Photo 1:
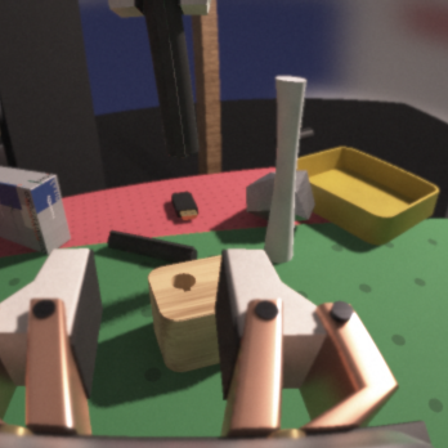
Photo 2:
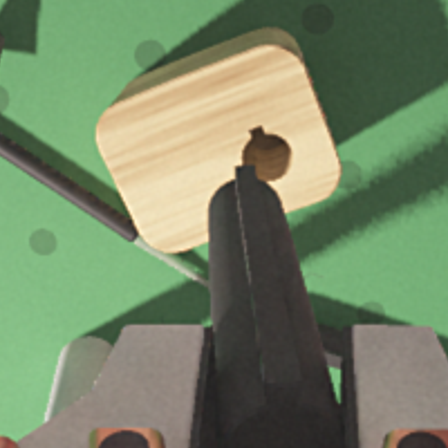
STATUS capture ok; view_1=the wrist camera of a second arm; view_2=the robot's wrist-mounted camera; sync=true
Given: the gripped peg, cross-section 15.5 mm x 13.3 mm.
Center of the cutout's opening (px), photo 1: (183, 280)
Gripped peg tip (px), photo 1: (182, 151)
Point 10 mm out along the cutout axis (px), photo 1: (182, 265)
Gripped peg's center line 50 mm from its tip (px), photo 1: (165, 30)
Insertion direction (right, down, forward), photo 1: [0.08, 0.74, 0.67]
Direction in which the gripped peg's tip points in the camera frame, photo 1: [0.14, 0.75, 0.65]
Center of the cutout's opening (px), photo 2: (267, 157)
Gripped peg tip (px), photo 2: (245, 211)
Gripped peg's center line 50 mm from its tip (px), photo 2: (267, 351)
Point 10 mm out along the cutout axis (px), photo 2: (267, 168)
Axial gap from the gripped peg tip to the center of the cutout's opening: 76.6 mm
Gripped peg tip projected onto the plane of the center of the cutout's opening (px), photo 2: (249, 115)
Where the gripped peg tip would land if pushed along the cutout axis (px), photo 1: (190, 295)
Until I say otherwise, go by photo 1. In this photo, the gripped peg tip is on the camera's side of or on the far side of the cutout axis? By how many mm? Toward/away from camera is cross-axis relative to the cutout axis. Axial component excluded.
Camera's side, 12.1 mm
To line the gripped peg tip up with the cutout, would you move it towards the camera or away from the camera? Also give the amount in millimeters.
Away, 12.1 mm
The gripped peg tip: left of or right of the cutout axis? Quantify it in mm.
Right, 3.2 mm
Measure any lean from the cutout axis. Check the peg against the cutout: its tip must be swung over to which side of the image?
Left
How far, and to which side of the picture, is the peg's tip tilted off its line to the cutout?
3.8° to the right
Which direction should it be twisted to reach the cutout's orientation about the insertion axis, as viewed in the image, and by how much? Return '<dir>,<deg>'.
counterclockwise,20.2
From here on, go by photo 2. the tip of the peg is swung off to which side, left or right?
left
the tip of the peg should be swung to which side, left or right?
right
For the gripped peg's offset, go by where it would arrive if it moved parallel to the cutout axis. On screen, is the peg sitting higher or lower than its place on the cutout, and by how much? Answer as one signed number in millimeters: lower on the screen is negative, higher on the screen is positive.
+11.7 mm
